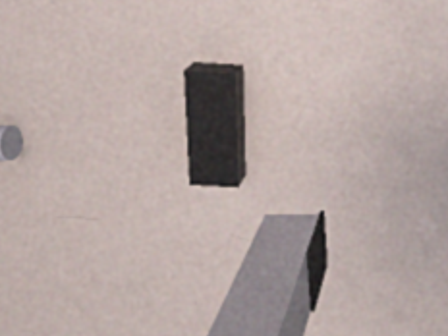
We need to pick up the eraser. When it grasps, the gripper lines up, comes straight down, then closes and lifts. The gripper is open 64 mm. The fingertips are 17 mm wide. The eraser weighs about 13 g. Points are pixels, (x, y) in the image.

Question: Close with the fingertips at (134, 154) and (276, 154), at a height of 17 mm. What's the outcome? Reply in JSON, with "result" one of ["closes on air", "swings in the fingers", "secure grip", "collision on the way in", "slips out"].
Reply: {"result": "closes on air"}
